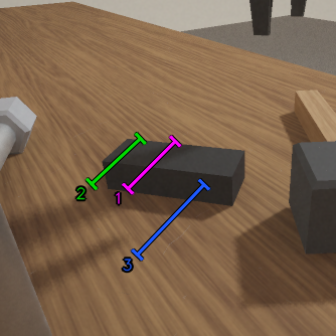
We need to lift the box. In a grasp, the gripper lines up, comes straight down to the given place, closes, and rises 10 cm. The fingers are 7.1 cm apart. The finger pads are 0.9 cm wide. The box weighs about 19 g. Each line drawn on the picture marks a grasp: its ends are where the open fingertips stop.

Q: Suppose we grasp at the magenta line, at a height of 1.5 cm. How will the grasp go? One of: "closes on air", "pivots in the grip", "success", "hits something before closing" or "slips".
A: success
